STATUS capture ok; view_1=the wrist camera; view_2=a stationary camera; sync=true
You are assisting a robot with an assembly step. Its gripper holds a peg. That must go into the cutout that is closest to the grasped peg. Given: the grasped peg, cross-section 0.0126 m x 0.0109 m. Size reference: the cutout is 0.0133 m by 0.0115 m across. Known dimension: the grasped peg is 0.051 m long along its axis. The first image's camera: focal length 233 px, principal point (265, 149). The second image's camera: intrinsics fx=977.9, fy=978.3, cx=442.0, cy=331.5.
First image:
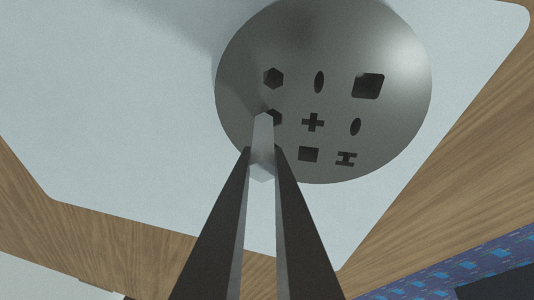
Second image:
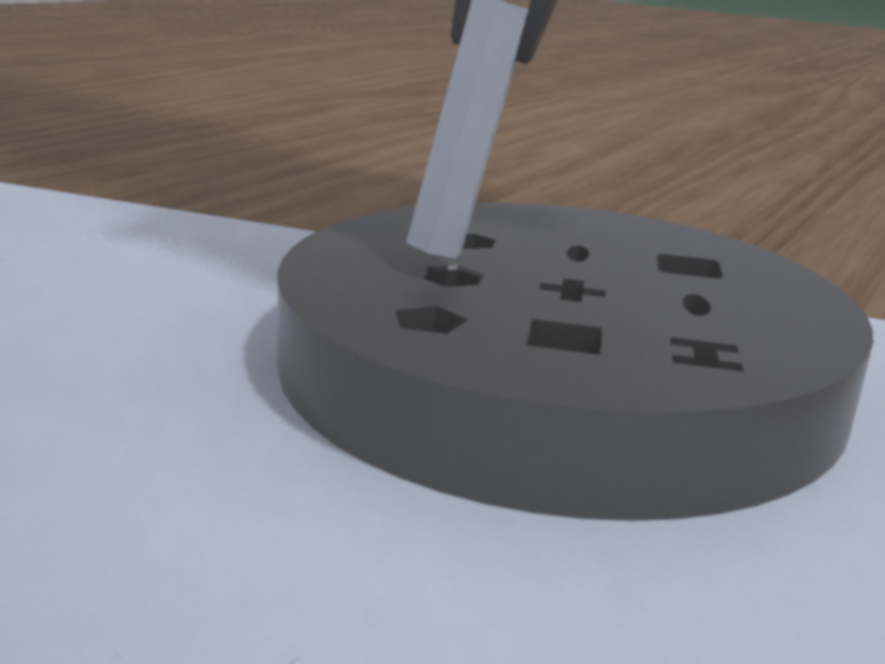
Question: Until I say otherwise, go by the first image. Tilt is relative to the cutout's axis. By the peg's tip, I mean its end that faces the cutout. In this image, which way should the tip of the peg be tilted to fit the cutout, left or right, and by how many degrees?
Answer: Right, 8 degrees
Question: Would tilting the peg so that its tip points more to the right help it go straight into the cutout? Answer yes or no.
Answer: yes
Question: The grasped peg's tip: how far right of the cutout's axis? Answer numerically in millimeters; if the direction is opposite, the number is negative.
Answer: -4
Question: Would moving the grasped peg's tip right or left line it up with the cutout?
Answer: right
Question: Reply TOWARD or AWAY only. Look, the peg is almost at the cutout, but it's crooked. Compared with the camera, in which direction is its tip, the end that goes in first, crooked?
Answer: AWAY
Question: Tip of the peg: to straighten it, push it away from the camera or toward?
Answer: Toward
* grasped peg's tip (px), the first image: (263, 121)
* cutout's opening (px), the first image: (272, 118)
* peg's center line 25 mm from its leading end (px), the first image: (263, 142)
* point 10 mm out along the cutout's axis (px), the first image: (269, 126)
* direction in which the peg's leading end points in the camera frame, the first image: [0.01, -0.54, 0.84]
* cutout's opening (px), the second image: (452, 275)
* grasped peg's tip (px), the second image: (433, 248)
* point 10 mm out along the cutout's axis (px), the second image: (455, 230)
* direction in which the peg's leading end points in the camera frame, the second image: [-0.27, 0.92, 0.29]
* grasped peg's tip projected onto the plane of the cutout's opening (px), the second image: (432, 272)
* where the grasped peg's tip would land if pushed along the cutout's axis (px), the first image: (265, 116)
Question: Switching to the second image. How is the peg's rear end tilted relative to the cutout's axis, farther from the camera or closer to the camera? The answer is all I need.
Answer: farther
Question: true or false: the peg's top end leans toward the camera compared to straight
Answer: false
